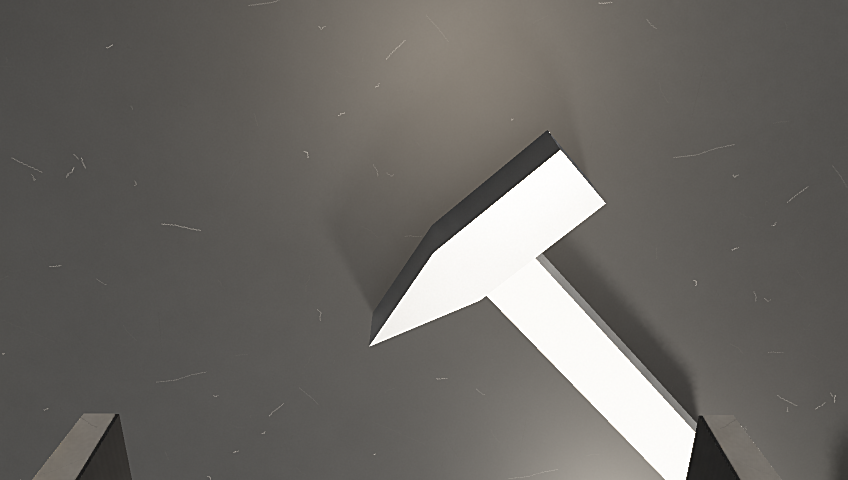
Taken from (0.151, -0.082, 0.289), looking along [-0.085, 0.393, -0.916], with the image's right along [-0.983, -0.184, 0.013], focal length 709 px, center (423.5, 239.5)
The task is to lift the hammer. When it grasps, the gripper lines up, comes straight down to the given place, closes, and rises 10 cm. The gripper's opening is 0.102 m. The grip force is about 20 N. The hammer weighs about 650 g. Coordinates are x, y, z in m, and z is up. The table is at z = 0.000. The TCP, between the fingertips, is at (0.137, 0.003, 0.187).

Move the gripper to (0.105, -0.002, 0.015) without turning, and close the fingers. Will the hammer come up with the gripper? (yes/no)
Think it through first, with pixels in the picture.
Open fingertips: (365, 162) and (617, 164)
Their height above the table: 0.015 m
Way in: clear.
The fingers overlap it by 0.014 m from their tips.
They meet a corner or a slope.
That's too steep for friction to hold.
Answer: no
